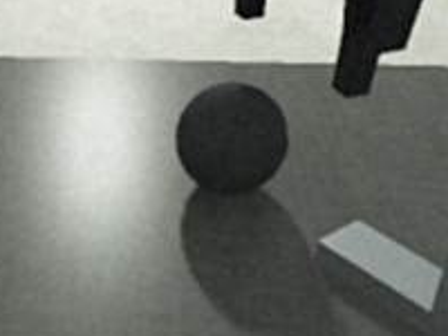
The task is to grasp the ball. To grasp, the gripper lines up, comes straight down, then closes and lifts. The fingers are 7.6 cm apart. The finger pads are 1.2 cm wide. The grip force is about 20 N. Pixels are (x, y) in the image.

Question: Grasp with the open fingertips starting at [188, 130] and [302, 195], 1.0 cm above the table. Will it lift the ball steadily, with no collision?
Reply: Yes.
